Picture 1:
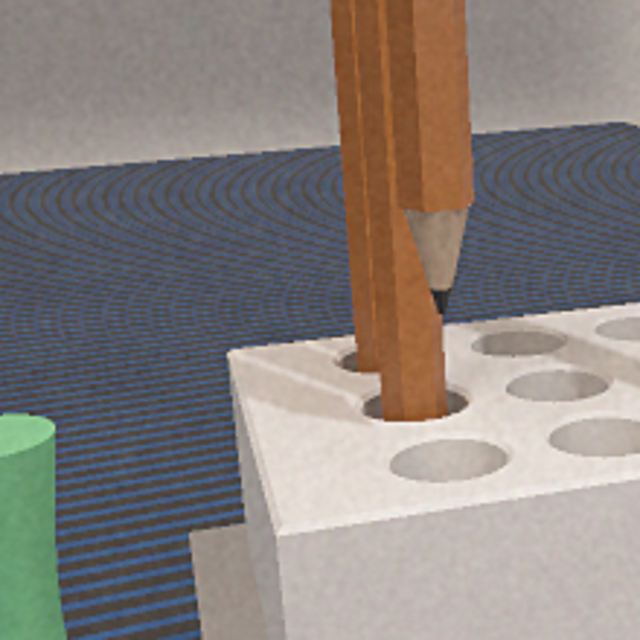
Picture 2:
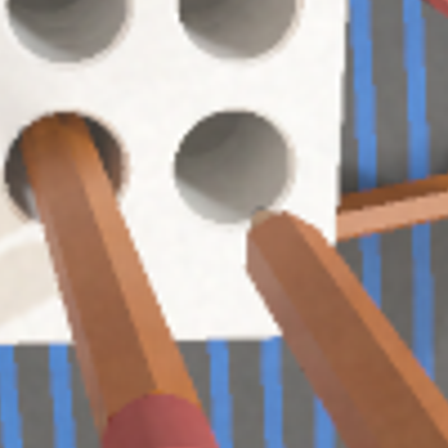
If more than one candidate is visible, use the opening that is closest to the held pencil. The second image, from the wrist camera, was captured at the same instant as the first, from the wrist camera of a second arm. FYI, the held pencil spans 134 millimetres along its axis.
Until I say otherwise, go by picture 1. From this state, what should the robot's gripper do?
It's lined up and straight, so guide it straight in.
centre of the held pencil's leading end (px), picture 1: [442, 313]
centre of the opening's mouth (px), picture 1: [448, 455]
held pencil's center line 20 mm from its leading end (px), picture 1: [434, 162]
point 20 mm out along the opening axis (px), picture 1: [441, 315]
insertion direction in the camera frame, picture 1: [0.01, 0.95, 0.32]
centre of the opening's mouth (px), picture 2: [232, 169]
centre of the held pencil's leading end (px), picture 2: [257, 212]
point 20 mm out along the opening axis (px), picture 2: [261, 213]
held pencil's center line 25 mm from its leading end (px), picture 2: [301, 279]
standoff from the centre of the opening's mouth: 20 mm
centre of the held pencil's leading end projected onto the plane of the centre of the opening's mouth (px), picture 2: [228, 167]
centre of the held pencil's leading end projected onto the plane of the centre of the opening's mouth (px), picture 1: [449, 453]
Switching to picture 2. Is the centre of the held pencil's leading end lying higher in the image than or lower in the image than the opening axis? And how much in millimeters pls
0 mm
